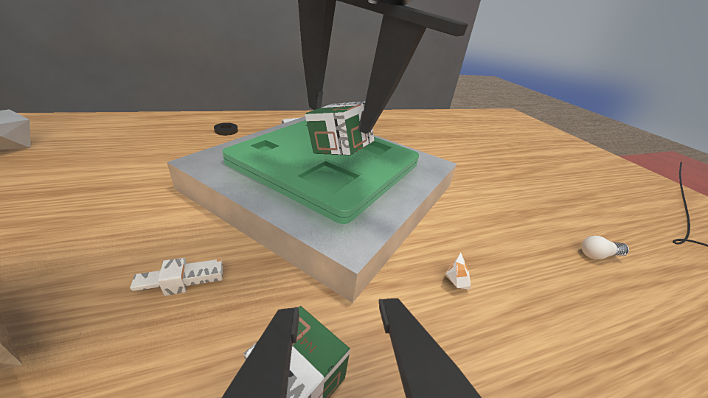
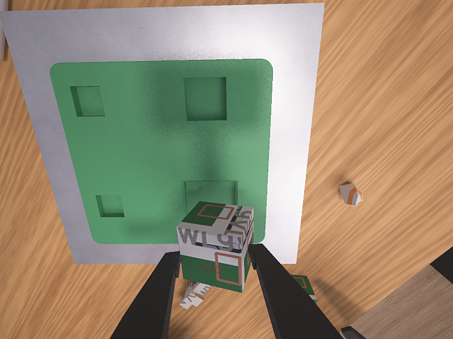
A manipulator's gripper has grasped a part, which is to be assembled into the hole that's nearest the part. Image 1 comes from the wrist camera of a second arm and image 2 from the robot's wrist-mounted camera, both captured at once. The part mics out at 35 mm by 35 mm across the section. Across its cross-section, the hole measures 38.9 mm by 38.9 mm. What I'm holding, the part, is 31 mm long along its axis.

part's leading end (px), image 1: (344, 147)
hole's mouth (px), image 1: (329, 174)
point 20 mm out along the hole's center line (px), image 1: (330, 153)
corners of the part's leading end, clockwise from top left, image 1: (314, 153), (339, 141), (372, 141), (350, 155)
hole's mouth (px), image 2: (210, 205)
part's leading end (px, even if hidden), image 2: (227, 227)
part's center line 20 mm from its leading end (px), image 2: (216, 247)
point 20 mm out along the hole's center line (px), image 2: (208, 219)
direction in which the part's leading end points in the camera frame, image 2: [0.31, -0.33, 0.89]
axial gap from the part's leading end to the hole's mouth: 29.4 mm
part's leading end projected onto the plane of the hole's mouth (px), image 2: (227, 205)
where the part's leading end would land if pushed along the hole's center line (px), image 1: (341, 179)

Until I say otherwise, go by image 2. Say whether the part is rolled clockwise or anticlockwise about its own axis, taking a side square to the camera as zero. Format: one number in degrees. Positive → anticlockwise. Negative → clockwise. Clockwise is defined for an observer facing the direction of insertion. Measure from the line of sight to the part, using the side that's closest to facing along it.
26.1

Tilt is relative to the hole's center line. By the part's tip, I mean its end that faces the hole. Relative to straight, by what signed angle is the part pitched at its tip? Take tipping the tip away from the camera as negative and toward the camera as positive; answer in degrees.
+2.5°

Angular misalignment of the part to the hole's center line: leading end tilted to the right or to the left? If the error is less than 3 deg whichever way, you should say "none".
right

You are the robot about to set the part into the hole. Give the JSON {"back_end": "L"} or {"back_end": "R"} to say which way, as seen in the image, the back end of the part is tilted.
{"back_end": "L"}
